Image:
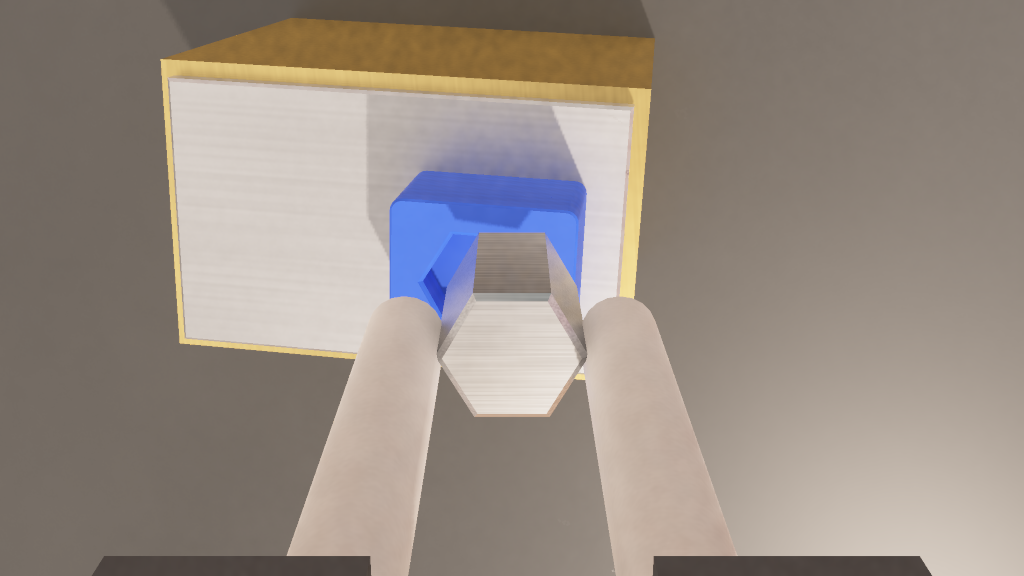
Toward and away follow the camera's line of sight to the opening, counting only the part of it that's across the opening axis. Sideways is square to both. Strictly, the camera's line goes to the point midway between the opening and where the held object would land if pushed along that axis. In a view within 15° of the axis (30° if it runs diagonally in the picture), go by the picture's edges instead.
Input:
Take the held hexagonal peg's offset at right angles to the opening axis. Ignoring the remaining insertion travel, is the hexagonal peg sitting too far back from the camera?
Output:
No.
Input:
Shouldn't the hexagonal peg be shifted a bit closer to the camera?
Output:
No
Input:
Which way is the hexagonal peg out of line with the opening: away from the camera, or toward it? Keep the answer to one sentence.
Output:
It is out of line toward the camera.
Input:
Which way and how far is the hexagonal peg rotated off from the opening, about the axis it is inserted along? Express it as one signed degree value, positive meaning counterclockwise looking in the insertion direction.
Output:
+2°
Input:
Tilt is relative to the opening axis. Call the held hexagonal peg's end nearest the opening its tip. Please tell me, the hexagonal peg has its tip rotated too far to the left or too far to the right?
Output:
Too far to the left.
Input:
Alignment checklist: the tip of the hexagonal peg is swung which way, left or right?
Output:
left
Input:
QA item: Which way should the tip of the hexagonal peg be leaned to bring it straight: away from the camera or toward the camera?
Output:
The tip should be leaned 3° toward the camera.
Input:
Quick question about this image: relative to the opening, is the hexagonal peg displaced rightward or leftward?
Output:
It's displaced rightward.
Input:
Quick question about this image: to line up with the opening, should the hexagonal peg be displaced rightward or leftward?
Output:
It should be displaced leftward.
